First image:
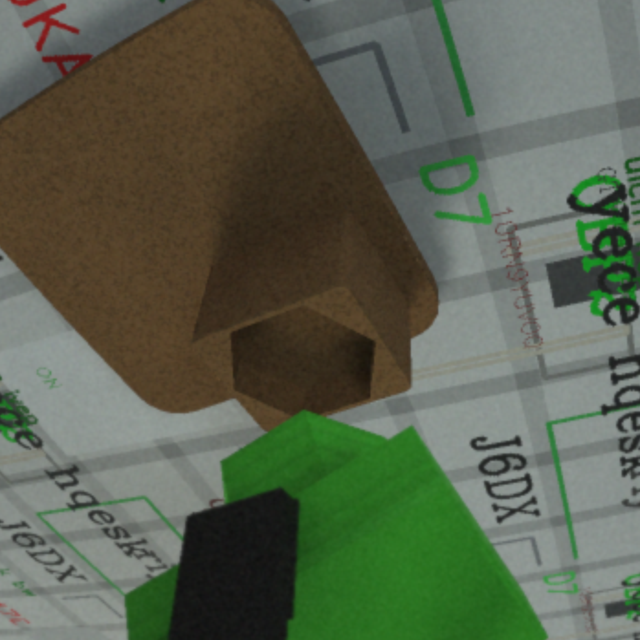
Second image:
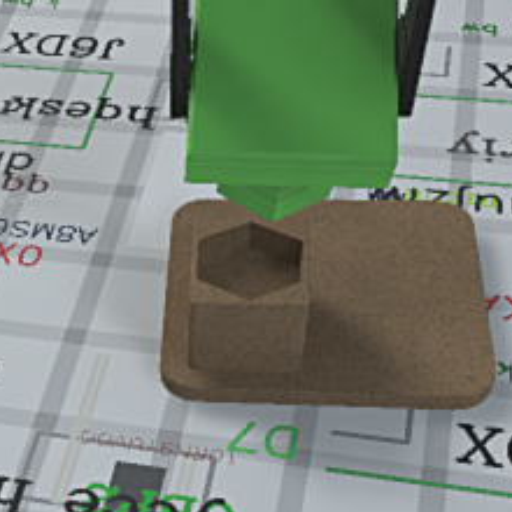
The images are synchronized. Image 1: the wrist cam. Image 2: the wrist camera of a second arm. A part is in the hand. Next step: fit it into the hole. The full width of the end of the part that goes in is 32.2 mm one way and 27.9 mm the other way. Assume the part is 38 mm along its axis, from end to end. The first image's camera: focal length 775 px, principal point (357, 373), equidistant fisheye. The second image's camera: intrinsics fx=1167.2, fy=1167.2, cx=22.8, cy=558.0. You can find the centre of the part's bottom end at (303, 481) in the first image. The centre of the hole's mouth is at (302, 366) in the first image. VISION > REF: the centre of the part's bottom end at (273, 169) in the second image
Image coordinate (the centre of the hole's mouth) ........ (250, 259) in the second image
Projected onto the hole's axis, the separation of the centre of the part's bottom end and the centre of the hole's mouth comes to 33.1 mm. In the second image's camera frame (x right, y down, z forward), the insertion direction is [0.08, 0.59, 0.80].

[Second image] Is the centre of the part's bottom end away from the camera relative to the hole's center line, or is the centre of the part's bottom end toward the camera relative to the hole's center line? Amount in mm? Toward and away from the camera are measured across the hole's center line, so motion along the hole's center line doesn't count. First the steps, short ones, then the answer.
The second image: leading end at (273, 169), hole at (250, 259)
The first image: leading end at (303, 481), hole at (302, 366)
Let g be the gap along the axis, d the offset away from the second image's camera, and s the offset to the right in the second image
s ≈ 3.8 mm
In the second image it looks 22.4 mm out along the axis: 0.77 g + 0.64 d = 22.4
In the first image it looks 2.3 mm across the axis (right is positive): -0.86 d - 0.51 s = 2.3
Solving: g = 33.2 mm, d = -4.9 mm
Final answer: toward, 4.9 mm

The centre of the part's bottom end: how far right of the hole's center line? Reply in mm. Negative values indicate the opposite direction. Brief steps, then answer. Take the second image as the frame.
Leading end at (273, 169), hole at (250, 259)
Gap along the axis ≈ 33.1 mm
Pushed straight in, it lands at (262, 272)
Its miss has a component of 13.8 px right
Scale that way ≈ 3.68 px/mm
Offset = 13.8 / 3.68 = 3.8 mm
Final answer: +3.8

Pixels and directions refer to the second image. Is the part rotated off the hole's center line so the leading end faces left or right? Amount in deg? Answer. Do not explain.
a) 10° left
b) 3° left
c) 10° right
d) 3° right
b

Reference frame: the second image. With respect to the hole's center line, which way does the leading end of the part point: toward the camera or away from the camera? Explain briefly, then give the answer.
If it were straight, the part would be seen about 55° from end-on
It's seen about 35° from end-on
Its tail end leans 55 - 35 = 20° toward the camera, so its leading end points away from the camera
Final answer: away
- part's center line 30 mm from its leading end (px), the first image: (348, 613)
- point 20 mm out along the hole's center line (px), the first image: (294, 441)
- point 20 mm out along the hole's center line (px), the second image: (255, 199)
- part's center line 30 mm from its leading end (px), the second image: (289, 91)
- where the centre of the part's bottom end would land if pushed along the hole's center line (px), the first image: (315, 348)
